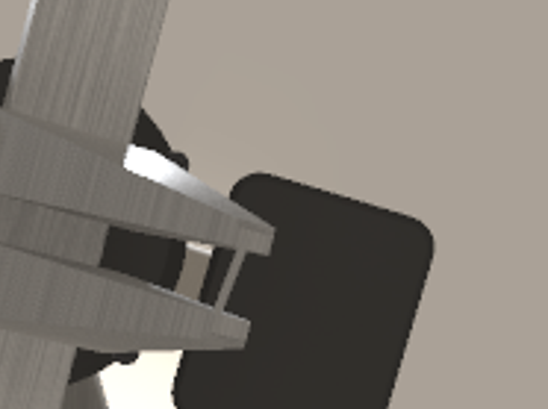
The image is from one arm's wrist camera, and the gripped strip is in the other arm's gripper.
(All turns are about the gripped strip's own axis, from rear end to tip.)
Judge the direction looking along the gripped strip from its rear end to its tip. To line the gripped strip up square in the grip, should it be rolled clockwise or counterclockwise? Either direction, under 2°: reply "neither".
Clockwise
